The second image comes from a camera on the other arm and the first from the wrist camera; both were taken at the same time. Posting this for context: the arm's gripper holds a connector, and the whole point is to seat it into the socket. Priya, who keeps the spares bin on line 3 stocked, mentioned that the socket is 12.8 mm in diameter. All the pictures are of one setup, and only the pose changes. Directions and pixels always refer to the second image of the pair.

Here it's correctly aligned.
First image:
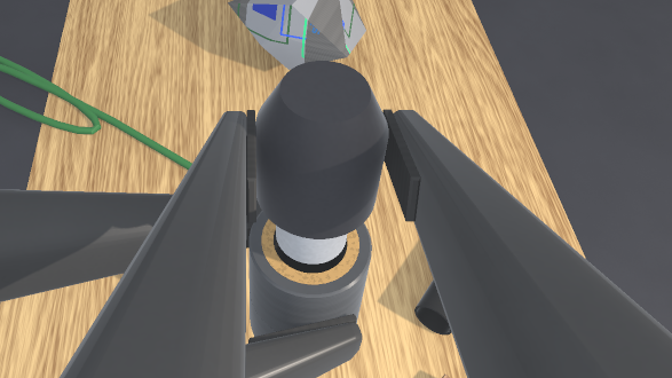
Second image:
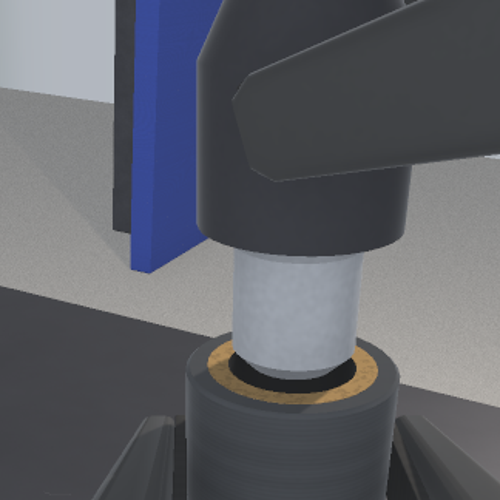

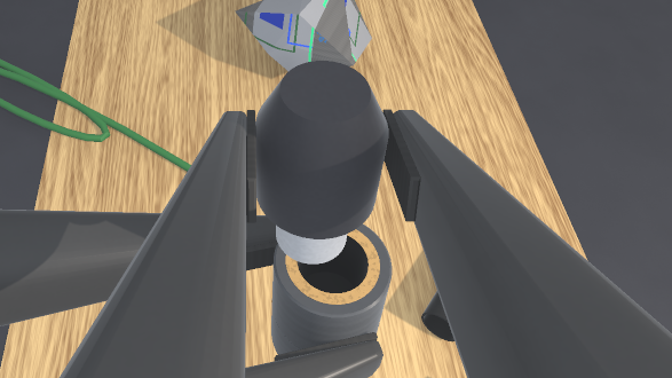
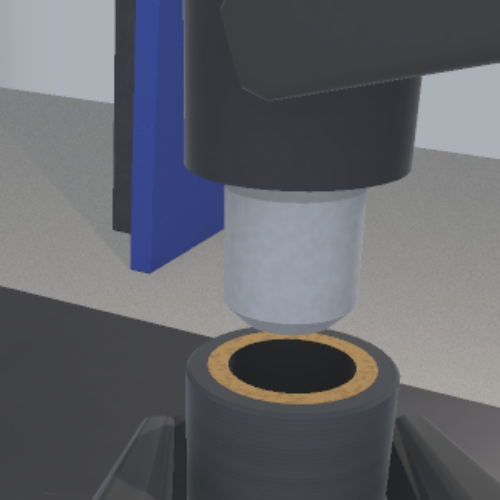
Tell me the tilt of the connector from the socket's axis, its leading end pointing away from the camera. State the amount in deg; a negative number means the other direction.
0.0
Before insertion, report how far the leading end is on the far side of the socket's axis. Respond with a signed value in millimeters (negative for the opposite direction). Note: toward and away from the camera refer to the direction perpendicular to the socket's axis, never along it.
-4.4
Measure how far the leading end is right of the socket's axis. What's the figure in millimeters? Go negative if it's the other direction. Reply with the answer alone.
-0.6

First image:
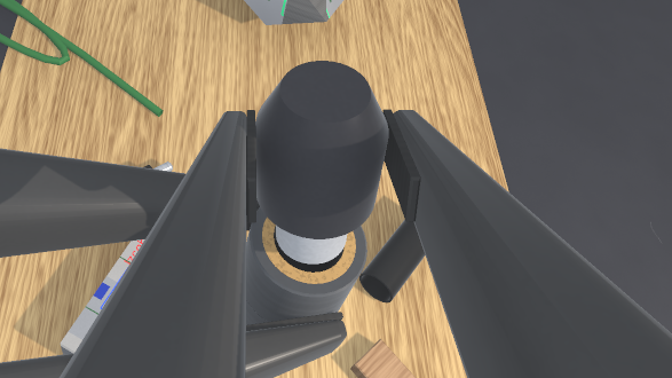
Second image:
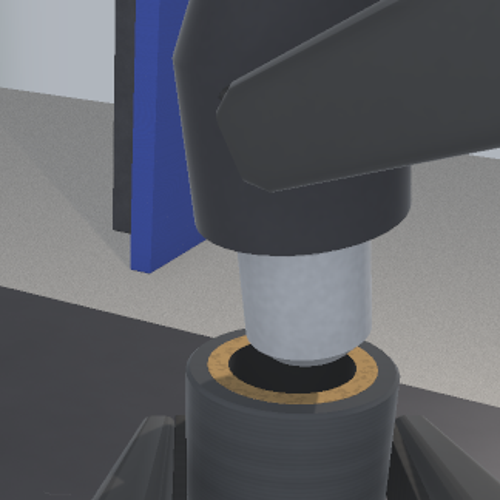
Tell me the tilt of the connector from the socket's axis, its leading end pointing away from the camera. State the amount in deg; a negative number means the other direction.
7.7
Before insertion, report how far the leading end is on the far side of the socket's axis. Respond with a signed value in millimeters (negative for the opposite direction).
-0.6
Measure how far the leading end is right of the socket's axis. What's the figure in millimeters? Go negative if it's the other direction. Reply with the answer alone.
1.6

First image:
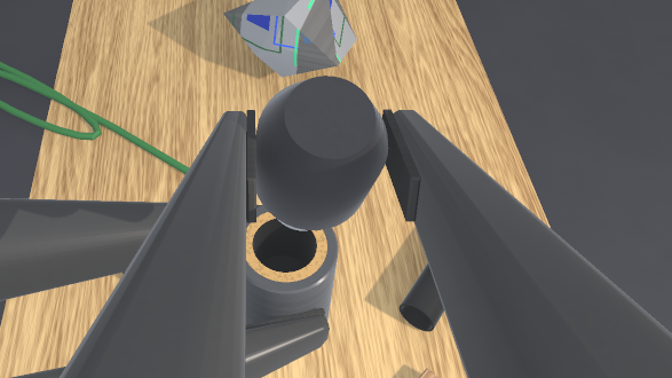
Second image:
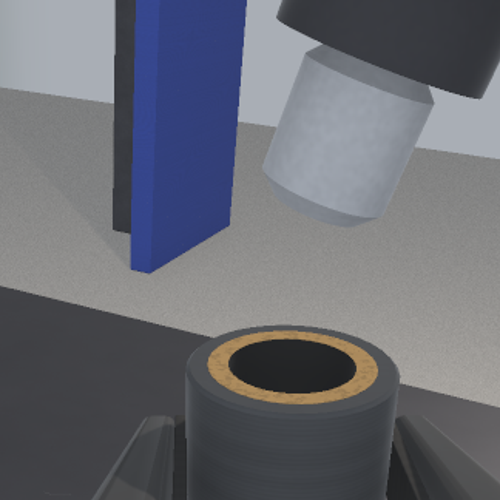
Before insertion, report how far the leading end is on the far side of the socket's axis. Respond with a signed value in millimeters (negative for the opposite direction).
2.3
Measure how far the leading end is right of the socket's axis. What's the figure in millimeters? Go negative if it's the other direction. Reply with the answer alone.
1.4
